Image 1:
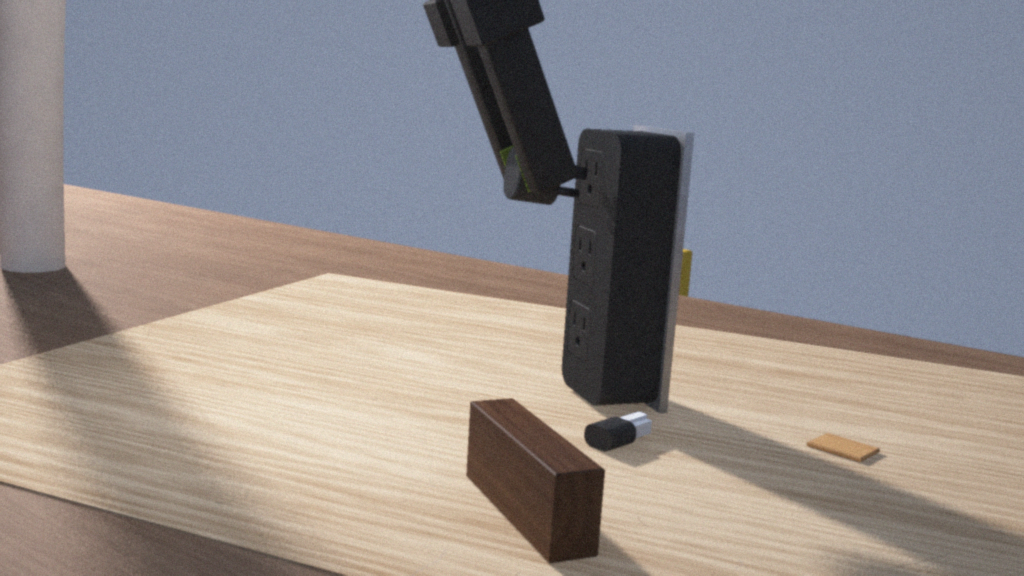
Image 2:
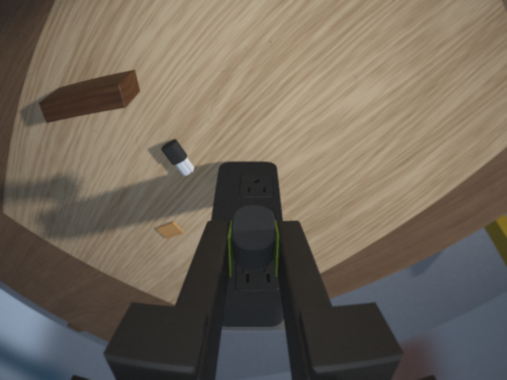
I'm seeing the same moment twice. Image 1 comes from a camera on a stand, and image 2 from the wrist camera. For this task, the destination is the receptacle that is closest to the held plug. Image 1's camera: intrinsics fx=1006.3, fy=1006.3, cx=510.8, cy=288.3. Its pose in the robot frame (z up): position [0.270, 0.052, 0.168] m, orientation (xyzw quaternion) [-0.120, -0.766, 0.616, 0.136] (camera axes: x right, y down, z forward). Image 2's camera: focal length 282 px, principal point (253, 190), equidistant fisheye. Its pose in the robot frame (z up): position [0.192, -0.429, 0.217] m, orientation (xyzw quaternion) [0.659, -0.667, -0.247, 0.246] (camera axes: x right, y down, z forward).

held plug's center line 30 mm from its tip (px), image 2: (253, 234)
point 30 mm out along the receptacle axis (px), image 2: (258, 240)
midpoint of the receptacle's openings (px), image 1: (590, 177)
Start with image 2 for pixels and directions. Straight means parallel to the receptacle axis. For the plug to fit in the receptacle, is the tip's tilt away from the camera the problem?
Yes
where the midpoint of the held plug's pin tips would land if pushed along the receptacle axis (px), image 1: (591, 182)
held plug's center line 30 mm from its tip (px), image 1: (527, 174)
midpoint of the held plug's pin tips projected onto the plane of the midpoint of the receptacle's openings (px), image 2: (253, 267)
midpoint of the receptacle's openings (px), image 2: (257, 270)
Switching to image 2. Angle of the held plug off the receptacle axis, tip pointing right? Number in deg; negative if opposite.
0
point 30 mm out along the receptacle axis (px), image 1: (537, 176)
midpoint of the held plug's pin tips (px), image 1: (580, 182)
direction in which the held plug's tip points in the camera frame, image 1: [0.92, 0.10, 0.37]
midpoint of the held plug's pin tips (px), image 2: (253, 261)
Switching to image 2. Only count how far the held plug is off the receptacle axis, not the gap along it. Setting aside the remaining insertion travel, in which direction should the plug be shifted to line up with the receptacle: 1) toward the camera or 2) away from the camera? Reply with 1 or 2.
1
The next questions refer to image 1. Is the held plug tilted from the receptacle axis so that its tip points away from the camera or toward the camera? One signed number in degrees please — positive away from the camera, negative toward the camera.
1
